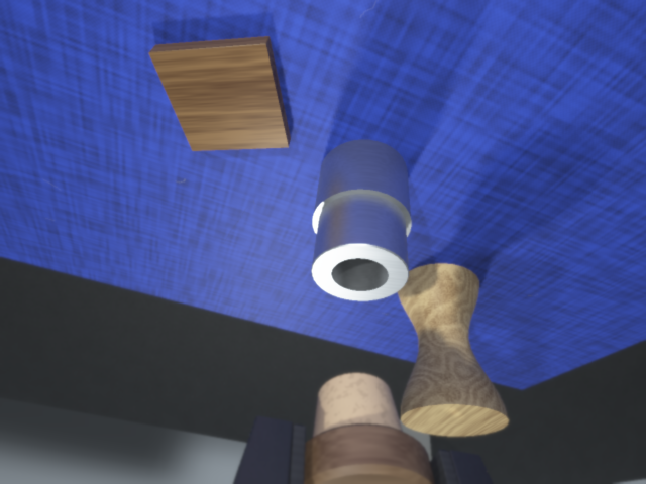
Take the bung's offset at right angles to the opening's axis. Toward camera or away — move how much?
17 mm away from the camera.
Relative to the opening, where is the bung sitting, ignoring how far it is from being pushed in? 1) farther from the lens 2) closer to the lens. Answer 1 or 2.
2
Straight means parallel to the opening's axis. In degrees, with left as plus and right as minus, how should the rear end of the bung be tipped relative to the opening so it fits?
+6°
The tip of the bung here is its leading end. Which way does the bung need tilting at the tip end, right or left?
Right
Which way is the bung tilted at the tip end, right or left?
Left
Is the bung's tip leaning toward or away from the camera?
It's leaning away from the camera.
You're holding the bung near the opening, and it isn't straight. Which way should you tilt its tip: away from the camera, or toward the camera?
toward
